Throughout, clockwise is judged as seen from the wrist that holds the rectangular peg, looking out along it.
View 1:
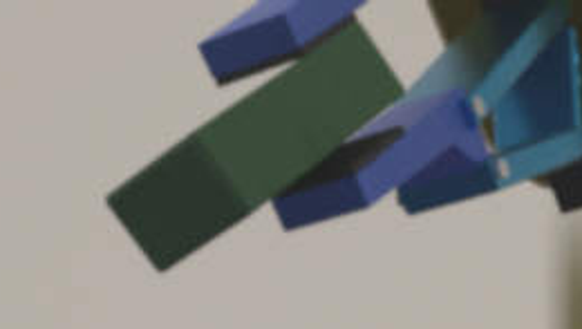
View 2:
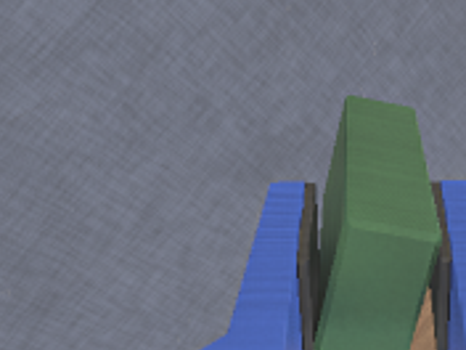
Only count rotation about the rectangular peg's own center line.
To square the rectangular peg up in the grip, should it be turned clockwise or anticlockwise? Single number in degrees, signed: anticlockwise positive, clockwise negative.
13
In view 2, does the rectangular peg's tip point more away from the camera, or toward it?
Away
